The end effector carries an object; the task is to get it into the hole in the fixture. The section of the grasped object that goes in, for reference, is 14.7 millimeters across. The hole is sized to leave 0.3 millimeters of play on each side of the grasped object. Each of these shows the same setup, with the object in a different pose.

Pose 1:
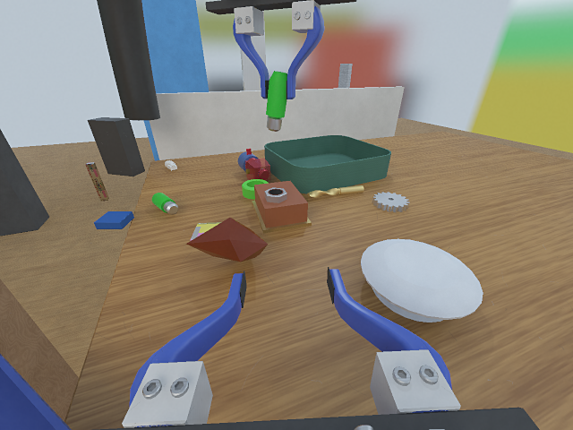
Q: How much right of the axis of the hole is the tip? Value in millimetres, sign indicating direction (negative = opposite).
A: -0.4
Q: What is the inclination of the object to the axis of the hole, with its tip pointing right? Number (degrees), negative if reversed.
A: -9
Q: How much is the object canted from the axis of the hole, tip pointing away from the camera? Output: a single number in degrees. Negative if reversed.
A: 4

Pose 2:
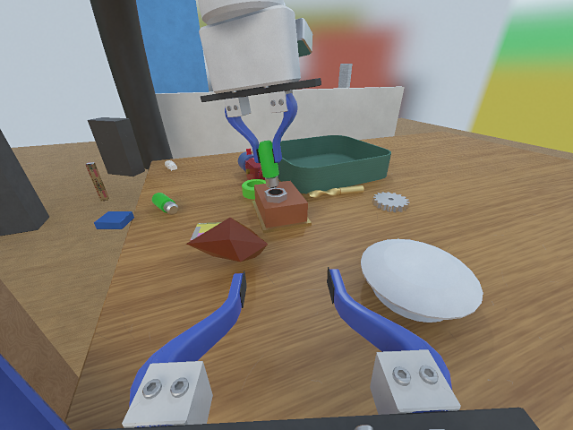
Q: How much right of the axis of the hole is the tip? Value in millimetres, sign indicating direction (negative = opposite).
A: -2.9
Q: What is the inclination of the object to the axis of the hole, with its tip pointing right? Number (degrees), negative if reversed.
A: 7
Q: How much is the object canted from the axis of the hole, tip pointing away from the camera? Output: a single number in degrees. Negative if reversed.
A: -3
